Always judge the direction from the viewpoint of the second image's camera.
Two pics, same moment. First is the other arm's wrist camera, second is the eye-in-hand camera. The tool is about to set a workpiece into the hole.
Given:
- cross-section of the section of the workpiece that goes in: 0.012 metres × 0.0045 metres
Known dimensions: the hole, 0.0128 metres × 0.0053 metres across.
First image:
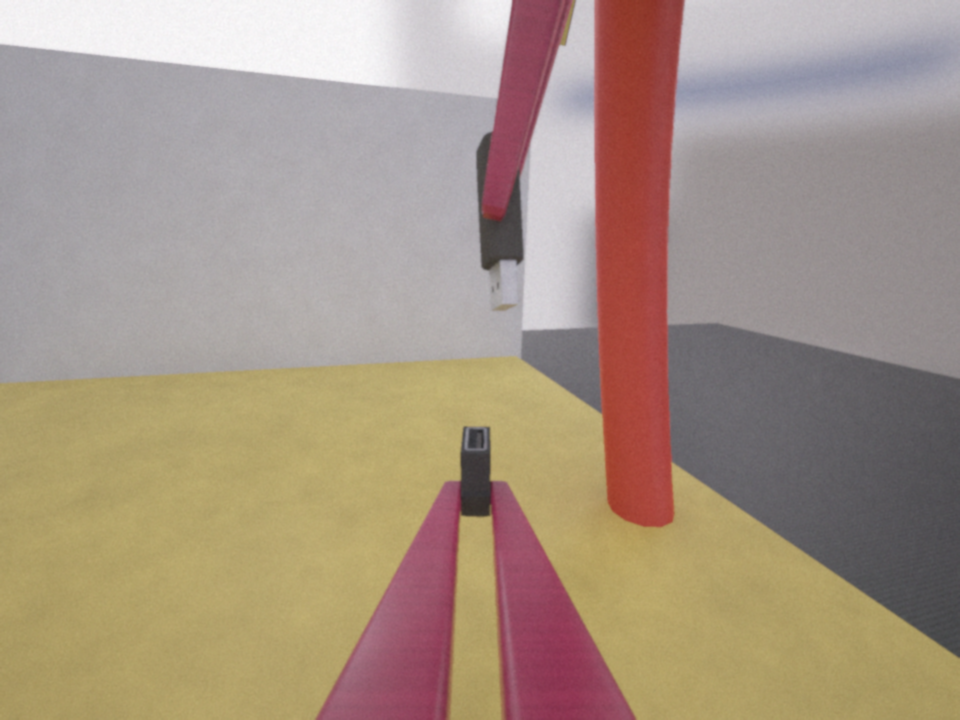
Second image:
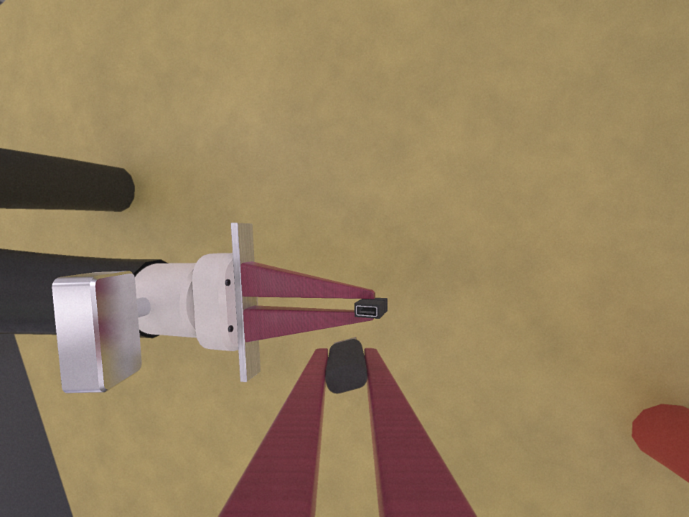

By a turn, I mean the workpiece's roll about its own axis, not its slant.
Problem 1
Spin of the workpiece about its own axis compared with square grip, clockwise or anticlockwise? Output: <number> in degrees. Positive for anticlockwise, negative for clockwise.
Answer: 15
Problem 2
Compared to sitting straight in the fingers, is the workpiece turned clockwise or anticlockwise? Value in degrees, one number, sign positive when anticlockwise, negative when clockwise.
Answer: 15
